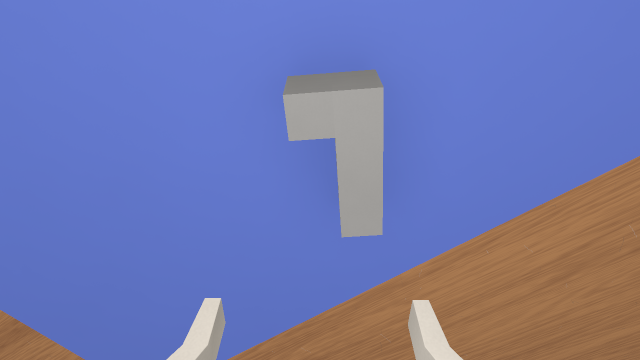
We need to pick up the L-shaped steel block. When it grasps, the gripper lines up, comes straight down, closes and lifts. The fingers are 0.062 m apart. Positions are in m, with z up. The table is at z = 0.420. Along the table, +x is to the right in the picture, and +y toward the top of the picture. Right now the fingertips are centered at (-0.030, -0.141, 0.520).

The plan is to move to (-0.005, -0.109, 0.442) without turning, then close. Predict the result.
A finger hits the L-shaped steel block on the way in.

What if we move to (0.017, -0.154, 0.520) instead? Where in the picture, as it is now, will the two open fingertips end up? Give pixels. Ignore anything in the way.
(362, 337) and (539, 339)

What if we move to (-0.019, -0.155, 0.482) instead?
(272, 263) and (413, 265)

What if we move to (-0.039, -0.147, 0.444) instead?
(239, 199) and (361, 200)
